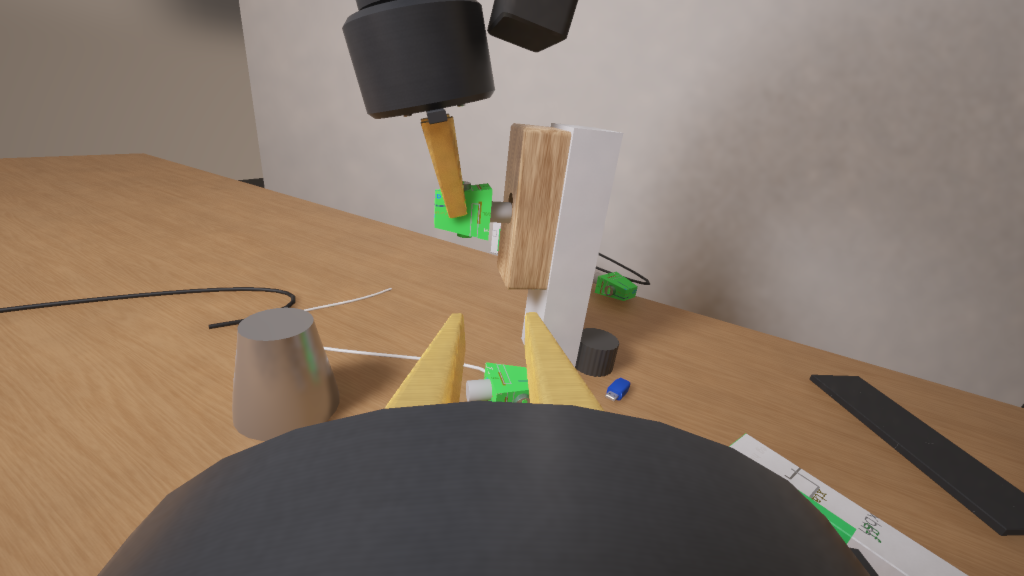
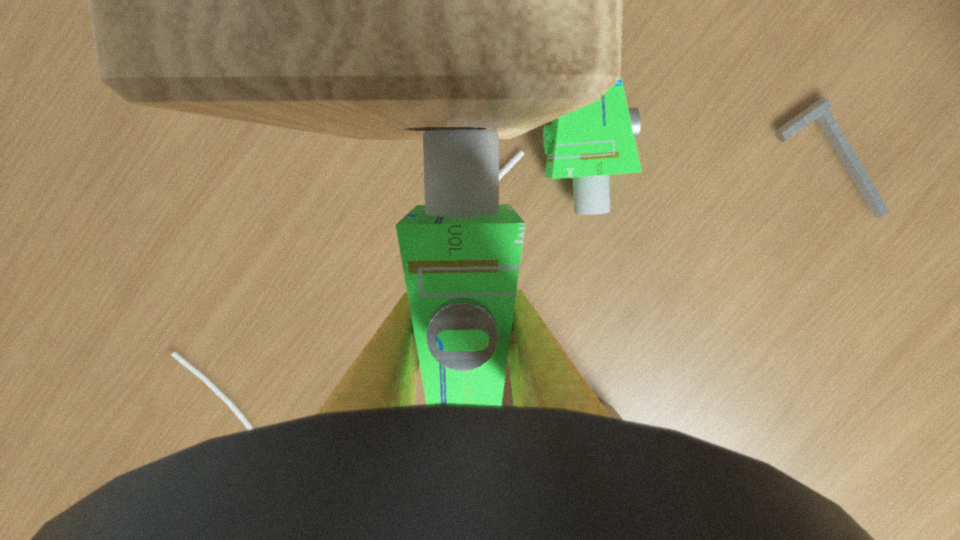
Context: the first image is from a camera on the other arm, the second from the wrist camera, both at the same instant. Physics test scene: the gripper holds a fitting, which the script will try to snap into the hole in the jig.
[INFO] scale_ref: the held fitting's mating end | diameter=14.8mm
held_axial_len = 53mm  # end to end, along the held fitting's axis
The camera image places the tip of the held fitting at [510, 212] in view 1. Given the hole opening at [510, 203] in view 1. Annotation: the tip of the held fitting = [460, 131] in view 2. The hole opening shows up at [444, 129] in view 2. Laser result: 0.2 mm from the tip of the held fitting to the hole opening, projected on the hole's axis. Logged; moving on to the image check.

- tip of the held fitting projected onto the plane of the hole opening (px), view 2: [460, 130]
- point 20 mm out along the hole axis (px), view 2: [447, 237]
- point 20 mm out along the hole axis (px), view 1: [482, 201]
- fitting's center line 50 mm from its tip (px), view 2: [464, 372]
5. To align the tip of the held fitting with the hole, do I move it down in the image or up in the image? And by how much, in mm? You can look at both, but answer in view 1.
up, 6.8 mm
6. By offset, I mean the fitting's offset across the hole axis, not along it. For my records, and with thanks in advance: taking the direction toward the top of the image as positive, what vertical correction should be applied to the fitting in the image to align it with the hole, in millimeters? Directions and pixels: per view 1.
+6.8 mm
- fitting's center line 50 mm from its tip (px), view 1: [439, 208]
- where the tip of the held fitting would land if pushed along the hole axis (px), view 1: [510, 212]
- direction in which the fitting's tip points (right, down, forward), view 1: [0.98, 0.01, 0.22]
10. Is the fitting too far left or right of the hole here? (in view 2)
right
